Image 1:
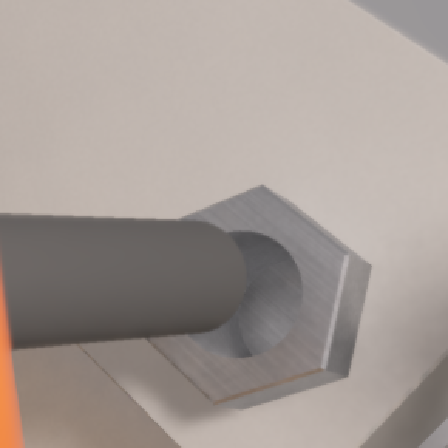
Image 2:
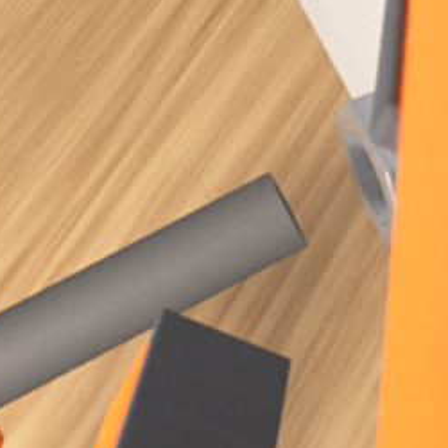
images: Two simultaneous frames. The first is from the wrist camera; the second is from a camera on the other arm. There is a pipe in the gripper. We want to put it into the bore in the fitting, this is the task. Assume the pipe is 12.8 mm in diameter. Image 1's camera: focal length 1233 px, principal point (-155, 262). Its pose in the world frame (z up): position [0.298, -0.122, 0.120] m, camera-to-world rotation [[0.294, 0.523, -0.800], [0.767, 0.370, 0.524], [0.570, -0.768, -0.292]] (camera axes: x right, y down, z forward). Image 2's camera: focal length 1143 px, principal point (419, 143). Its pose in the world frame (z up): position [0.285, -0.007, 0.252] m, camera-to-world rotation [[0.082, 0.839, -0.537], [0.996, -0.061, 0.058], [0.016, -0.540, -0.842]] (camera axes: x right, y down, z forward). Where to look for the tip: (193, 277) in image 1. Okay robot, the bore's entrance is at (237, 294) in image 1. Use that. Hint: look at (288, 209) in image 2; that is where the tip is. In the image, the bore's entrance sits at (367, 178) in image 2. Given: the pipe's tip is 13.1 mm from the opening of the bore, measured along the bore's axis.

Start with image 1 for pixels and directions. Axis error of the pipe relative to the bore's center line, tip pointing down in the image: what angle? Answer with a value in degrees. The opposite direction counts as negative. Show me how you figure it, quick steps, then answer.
Tip at (193, 277)
30 mm back along its center line: (32, 281)
If it were straight, that would be at (68, 229)
The difference has a component of 61.6 px down in the image
At about 10.53 px/mm, that's 61.6 / 10.53 = 5.8 mm
Its rear end leans asin(5.8 / 30) = 11° that way, so its tip points up in the image
=> -11

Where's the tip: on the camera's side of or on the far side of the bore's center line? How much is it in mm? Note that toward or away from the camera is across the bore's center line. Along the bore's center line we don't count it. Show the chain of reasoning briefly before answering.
Image 1: tip at (193, 277), bore at (237, 294)
Image 2: tip at (288, 209), bore at (367, 178)
Let g be the gap along the axis, d the offset away from image 1's camera, and s the offset downward in image 1
s ≈ -0.1 mm
In image 1 it looks 5.1 mm out along the axis: 0.37 g + 0.93 d = 5.1
In image 2 it looks 12.9 mm out along the axis: 0.98 g + 0.15 d + 0.13 s = 12.9
Solving: g = 13.1 mm, d = 0.3 mm
=> 0.3 mm to the far side

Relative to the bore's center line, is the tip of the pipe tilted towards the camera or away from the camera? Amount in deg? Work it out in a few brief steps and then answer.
Tip at (193, 277)
30 mm back along its center line: (32, 281)
If it were straight, that would be at (68, 229)
The difference has a component of 17.9 px away from the camera
At about 9.19 px/mm, that's 17.9 / 9.19 = 1.9 mm
Its rear end leans asin(1.9 / 30) = 4° that way, so its tip points towards the camera
=> 4° towards
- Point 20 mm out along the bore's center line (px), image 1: (170, 268)
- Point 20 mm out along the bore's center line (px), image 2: (245, 227)
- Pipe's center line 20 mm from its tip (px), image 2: (169, 271)
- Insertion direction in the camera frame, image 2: [0.90, -0.36, 0.25]
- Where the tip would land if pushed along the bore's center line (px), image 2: (367, 177)
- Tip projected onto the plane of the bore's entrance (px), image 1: (236, 293)

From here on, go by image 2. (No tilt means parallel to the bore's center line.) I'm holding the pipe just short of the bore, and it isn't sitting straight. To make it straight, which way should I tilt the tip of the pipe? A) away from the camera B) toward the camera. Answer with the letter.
A

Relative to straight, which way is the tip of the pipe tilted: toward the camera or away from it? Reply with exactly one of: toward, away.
toward
